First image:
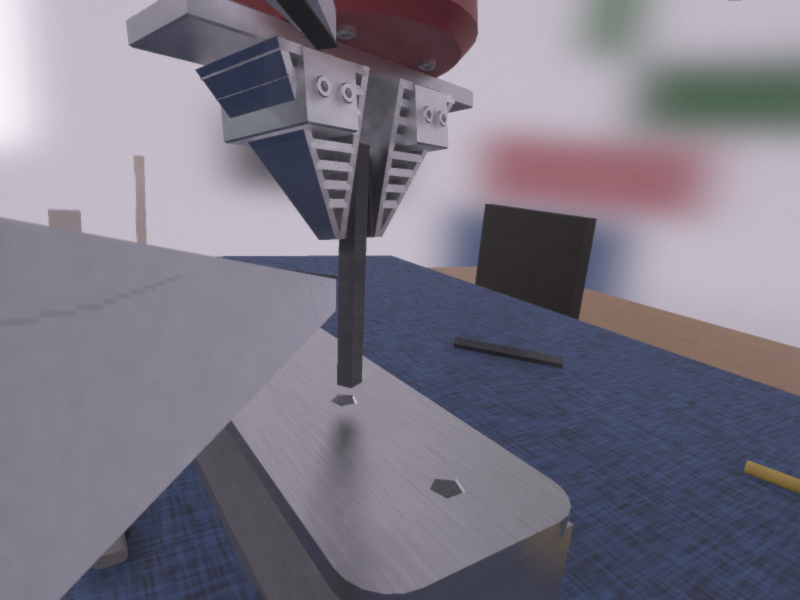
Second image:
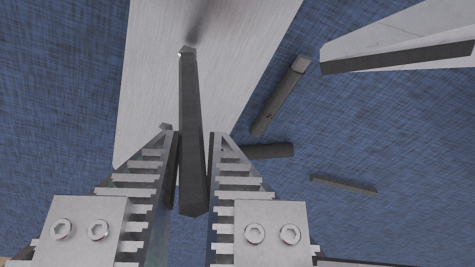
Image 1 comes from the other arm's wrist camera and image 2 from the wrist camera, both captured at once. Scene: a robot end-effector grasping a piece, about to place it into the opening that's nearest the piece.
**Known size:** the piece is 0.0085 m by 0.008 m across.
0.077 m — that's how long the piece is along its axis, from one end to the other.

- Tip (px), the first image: [348, 381]
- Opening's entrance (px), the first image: [343, 399]
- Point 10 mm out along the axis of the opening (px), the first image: [345, 372]
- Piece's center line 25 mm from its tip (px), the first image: [350, 314]
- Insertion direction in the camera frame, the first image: [-0.09, 0.97, 0.24]
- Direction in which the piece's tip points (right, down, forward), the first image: [-0.06, 0.92, 0.38]
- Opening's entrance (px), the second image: [188, 53]
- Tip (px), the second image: [187, 59]
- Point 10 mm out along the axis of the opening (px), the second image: [185, 66]
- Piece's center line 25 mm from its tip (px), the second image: [189, 92]
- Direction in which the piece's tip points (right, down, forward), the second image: [-0.13, -0.70, 0.70]
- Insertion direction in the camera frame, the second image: [0.01, -0.75, 0.66]
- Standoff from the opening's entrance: 7.8 mm
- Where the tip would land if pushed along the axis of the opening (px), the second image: [189, 49]
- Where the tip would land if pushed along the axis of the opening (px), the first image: [347, 402]

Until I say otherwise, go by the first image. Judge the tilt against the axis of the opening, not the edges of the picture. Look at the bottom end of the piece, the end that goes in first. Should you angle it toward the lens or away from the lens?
toward

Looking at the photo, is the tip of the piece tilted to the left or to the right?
To the right.

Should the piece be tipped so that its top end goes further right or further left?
right

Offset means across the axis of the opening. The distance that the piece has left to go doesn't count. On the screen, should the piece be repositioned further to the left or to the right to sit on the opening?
It should be repositioned further to the left.

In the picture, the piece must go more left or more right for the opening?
More left

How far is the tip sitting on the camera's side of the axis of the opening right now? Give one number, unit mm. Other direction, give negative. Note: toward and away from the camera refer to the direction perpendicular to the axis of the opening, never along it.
2.3

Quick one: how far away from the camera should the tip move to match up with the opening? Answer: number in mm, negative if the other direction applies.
2.3

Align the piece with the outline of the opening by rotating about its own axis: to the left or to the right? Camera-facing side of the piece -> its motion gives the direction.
Left

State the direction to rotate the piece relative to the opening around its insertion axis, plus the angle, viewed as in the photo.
clockwise, 18.0°

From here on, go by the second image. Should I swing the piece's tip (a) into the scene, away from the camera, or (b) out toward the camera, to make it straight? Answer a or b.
b

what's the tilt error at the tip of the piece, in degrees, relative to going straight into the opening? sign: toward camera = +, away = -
-5.3°
